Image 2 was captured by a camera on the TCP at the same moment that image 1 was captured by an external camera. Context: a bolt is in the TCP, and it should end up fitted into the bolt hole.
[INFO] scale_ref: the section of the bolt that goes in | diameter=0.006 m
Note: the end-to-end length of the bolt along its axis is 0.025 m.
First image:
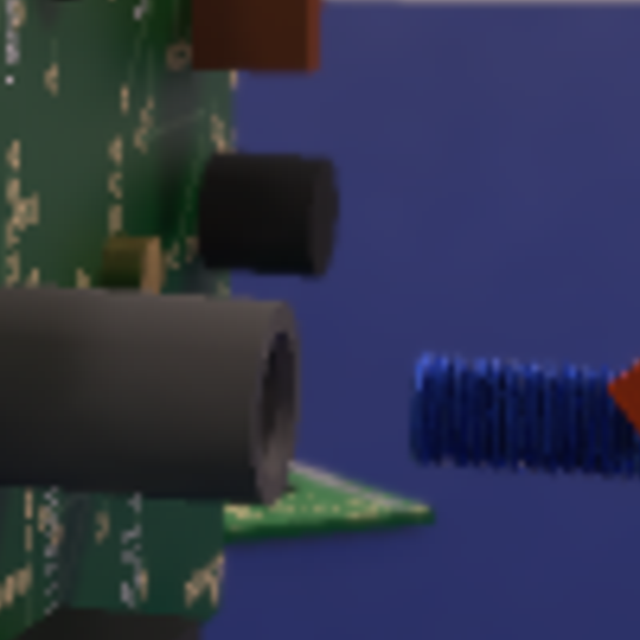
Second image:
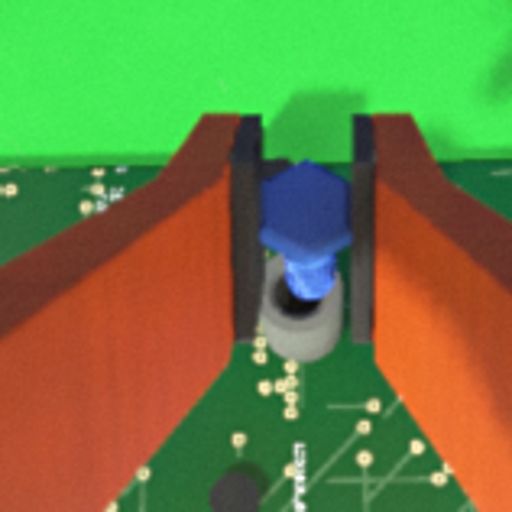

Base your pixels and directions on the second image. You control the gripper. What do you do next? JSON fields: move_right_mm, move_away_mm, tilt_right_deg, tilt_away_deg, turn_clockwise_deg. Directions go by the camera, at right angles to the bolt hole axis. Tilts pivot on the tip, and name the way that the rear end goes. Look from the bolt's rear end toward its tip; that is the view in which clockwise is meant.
{"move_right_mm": -1.8, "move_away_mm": 0.8, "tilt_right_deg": 0, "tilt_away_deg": 0, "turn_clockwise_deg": 0}
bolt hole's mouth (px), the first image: (277, 404)
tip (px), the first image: (420, 409)
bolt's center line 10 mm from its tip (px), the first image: (610, 423)
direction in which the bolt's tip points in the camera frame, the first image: [-0.96, -0.06, 0.28]
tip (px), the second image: (311, 275)
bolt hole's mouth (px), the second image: (298, 290)
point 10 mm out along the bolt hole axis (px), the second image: (295, 266)
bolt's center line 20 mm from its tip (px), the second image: (306, 220)
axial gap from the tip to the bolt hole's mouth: 8.1 mm
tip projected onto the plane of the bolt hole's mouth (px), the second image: (313, 294)
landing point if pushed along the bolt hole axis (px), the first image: (269, 398)
